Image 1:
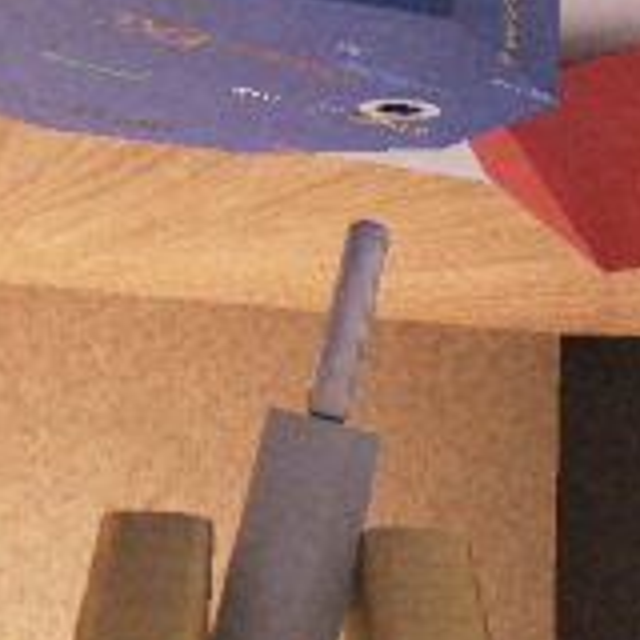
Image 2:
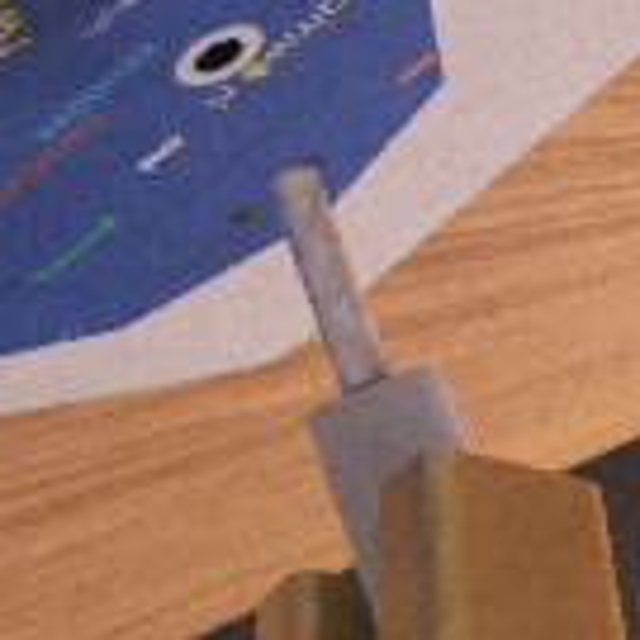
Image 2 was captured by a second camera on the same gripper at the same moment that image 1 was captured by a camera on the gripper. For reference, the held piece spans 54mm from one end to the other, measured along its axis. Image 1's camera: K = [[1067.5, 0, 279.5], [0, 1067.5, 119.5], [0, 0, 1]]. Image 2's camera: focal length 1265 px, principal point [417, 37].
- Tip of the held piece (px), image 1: [371, 224]
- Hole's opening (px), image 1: [399, 109]
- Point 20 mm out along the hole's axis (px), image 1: [386, 327]
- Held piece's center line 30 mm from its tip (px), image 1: [292, 563]
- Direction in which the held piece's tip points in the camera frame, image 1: [0.25, -0.93, 0.26]
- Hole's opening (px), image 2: [219, 55]
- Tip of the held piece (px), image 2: [288, 171]
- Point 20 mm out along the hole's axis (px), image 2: [332, 266]
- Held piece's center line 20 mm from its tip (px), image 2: [380, 417]
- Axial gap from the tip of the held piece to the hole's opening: 1.07 cm
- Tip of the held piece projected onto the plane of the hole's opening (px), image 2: [231, 65]
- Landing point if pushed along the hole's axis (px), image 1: [378, 111]
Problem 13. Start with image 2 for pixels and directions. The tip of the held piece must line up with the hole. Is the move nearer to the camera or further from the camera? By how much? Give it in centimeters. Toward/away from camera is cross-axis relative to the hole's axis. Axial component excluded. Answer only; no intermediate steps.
Nearer, 0.24 cm
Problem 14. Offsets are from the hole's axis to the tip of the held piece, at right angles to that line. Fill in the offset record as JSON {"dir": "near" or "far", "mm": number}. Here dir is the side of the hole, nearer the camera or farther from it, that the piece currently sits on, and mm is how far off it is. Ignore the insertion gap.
{"dir": "far", "mm": 2.4}
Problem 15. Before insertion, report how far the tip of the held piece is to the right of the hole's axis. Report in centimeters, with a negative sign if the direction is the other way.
+0.05
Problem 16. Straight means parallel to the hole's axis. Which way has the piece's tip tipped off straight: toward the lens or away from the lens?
Toward the lens, by 7°.
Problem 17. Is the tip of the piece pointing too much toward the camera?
Yes
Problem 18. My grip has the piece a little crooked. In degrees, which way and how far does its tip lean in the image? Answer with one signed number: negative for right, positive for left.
-8°
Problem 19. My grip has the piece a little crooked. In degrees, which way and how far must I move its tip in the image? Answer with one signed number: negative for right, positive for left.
8°
